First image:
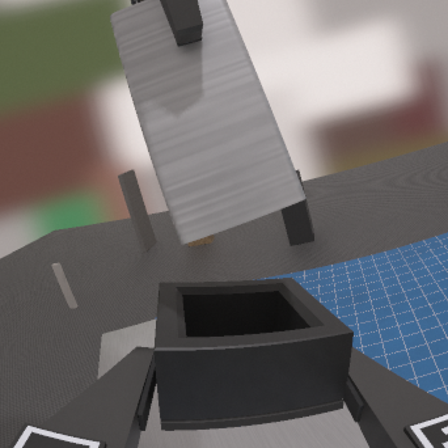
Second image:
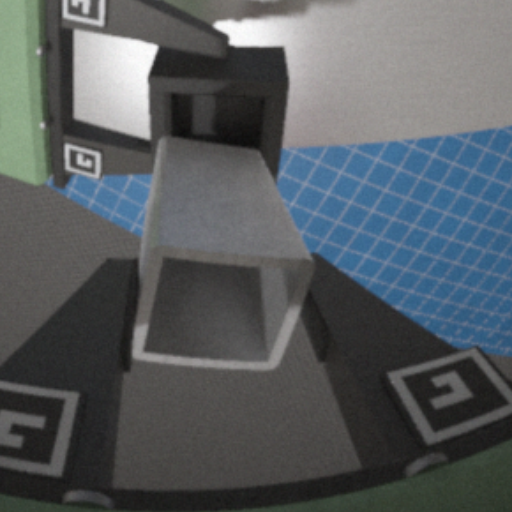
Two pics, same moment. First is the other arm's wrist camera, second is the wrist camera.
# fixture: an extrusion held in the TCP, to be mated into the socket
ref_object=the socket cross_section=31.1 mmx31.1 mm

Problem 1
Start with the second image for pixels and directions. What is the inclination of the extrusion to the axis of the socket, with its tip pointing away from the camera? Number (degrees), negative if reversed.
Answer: 21
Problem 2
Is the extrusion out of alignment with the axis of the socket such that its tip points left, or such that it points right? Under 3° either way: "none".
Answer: Left
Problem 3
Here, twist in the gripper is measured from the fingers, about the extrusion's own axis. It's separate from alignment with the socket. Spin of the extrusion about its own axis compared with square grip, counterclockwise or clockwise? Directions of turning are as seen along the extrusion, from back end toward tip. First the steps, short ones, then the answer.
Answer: Across its tip, its midline runs from (151, 181) to (251, 195)
Square in the fingers, that would run from (150, 188) to (252, 187)
So it's rolled about 10° clockwise
Answer: Clockwise
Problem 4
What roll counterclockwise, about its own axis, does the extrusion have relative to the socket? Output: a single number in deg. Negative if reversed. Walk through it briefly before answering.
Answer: Across its tip, its midline runs from (151, 181) to (251, 195)
Matched to the socket, that would run from (150, 188) to (252, 187)
So it's rolled about 10° clockwise
Answer: -10
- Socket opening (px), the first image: (240, 306)
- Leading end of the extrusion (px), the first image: (243, 217)
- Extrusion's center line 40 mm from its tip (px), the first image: (192, 77)
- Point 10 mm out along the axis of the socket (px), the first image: (241, 273)
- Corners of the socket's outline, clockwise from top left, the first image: (182, 289), (278, 285), (314, 323), (186, 333)
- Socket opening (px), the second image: (216, 136)
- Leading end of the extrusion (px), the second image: (201, 189)
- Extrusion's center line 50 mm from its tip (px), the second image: (215, 288)
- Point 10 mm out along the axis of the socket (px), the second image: (214, 155)
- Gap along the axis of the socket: 25.9 mm
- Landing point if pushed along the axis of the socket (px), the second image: (208, 135)
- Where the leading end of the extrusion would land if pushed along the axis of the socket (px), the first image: (241, 309)
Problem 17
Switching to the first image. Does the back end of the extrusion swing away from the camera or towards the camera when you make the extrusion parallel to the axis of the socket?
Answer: Towards
